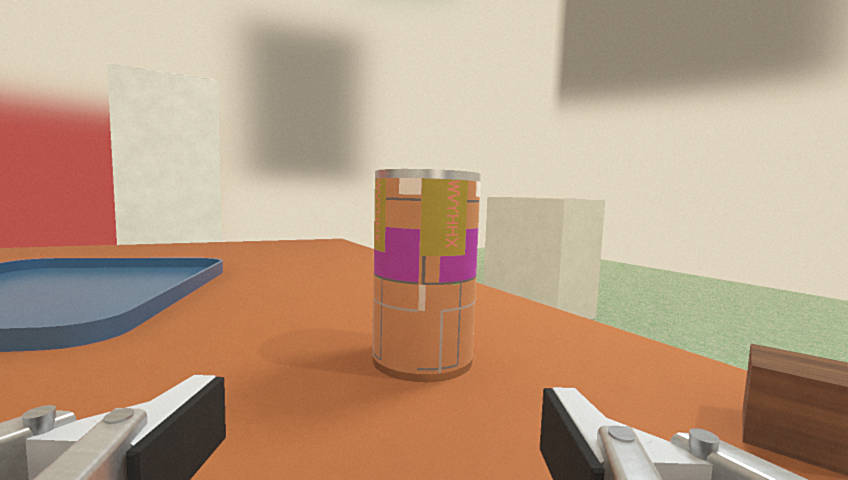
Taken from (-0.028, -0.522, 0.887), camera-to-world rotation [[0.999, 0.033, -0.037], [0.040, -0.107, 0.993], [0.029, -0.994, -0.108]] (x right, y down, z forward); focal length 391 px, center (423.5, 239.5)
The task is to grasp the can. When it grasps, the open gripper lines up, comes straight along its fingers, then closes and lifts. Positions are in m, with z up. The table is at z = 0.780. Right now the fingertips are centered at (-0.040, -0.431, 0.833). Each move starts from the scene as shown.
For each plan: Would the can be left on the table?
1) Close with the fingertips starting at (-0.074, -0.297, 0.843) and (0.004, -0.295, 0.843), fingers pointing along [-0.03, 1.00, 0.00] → Yes
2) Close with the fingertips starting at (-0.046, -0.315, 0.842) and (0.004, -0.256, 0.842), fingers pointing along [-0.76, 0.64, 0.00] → Yes
